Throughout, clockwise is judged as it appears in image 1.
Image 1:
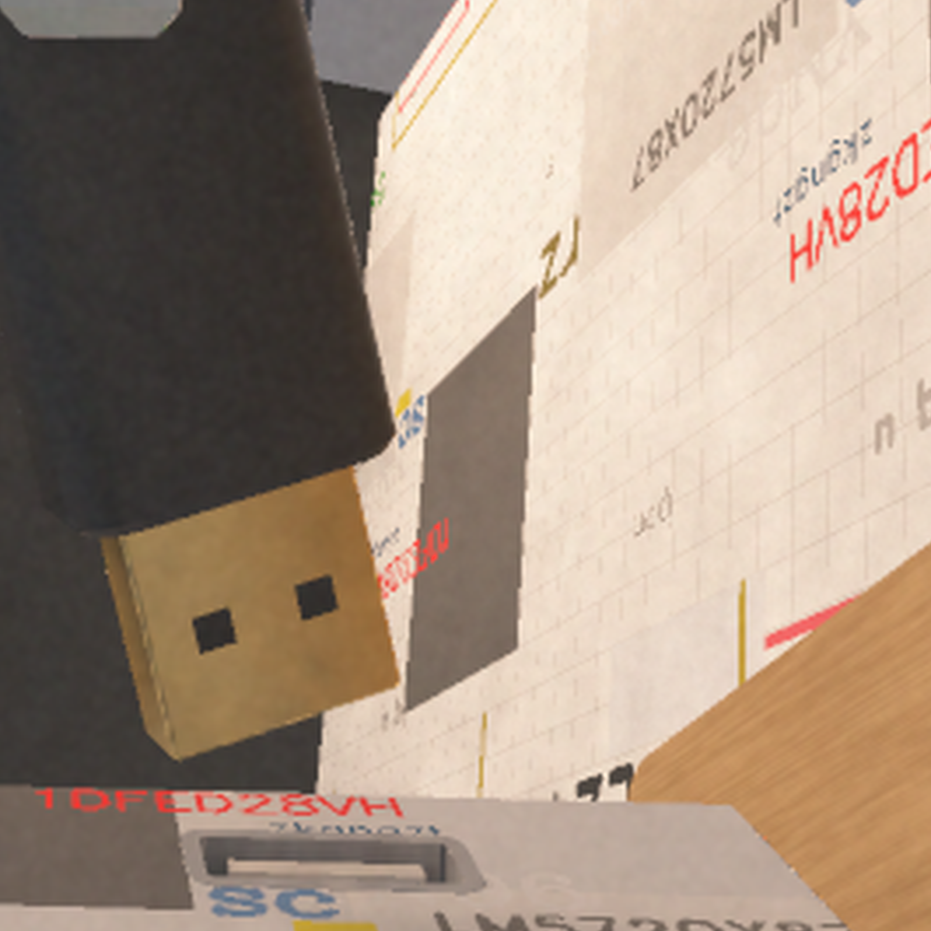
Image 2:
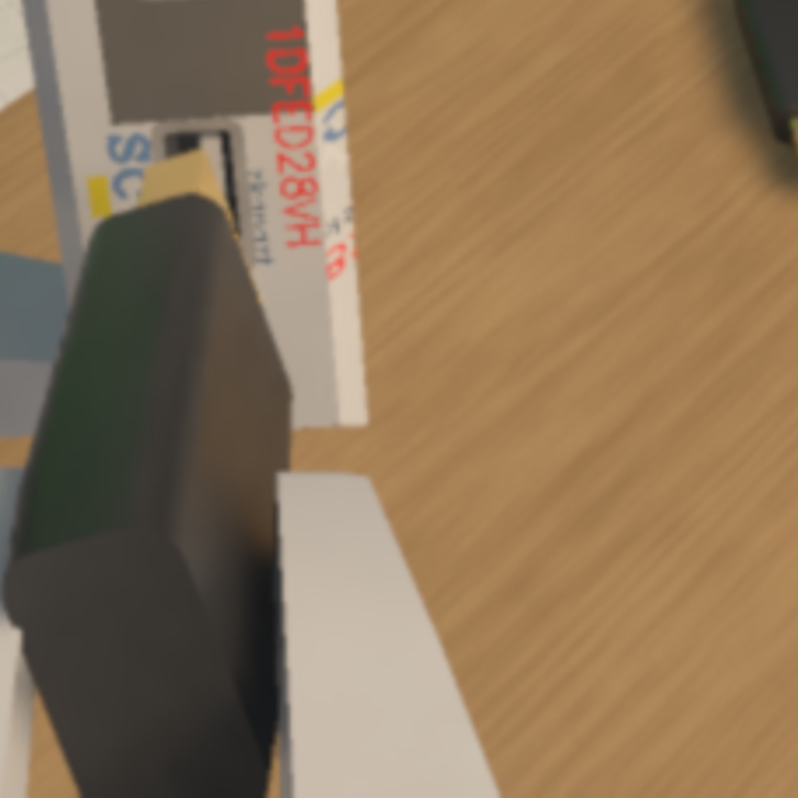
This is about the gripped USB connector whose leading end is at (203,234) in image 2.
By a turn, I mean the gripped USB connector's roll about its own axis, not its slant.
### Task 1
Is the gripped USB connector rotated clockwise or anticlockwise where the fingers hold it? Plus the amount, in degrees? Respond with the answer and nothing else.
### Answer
20 degrees anticlockwise
